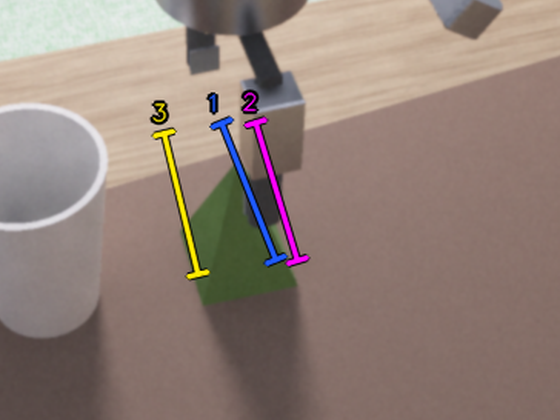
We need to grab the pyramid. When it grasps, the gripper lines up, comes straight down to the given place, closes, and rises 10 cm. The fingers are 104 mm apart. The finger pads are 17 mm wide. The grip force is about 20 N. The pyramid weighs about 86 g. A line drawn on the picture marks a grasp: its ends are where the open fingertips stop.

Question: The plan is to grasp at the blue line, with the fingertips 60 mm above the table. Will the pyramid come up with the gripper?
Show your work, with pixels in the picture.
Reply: Open fingertips: (221, 123) and (275, 259)
Way in: clear.
The fingers overlap it by 23 mm from their tips.
Width at the pads: 17 mm
Once gripped, the pads press on it about 20° from head-on.
Weight: about 86 g
Center of mass: (238, 234), 3 mm horizontally from the middle of where it's gripped
The pads can hold that.
Answer: Yes.
